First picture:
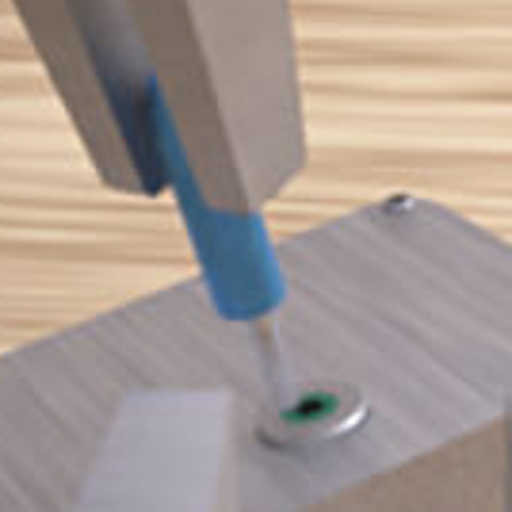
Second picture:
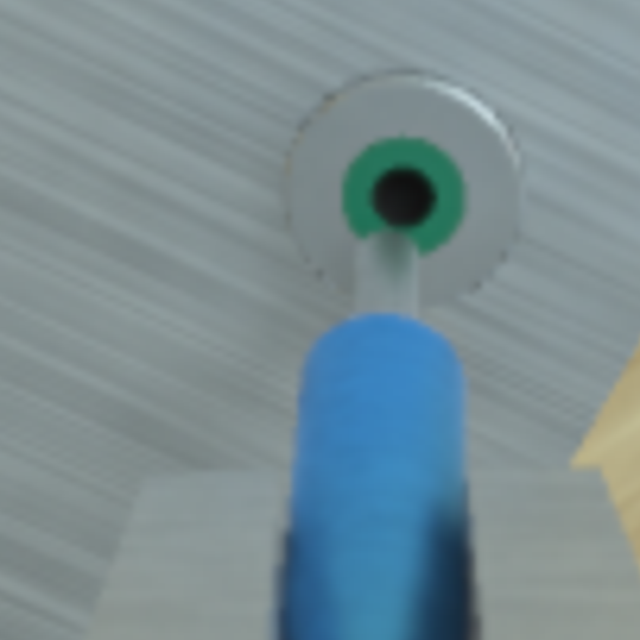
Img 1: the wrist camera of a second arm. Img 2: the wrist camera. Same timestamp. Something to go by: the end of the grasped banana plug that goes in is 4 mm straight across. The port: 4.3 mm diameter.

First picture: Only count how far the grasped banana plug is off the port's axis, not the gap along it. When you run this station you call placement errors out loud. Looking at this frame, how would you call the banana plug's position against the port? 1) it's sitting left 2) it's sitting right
1
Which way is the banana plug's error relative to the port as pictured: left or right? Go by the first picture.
Left
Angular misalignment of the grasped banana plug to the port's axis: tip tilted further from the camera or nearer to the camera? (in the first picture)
further
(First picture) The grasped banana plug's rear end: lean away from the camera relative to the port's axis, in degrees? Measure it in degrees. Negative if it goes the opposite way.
-8
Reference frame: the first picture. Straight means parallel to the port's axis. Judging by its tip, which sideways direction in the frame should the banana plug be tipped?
Left
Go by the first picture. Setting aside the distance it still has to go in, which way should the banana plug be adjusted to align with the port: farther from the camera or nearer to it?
Farther
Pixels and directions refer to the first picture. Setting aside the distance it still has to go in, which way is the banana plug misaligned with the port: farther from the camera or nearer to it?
Nearer
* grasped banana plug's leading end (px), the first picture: [287, 404]
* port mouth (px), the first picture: [309, 408]
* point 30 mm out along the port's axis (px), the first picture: [262, 209]
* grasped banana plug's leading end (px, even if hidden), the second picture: [387, 253]
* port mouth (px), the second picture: [403, 197]
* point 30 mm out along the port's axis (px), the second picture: [377, 351]
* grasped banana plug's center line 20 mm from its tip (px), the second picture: [382, 402]
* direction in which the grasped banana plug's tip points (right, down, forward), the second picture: [0.01, -0.56, 0.83]
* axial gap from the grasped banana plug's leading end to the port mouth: 2.3 mm
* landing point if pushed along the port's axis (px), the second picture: [389, 243]
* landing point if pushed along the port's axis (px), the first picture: [290, 418]
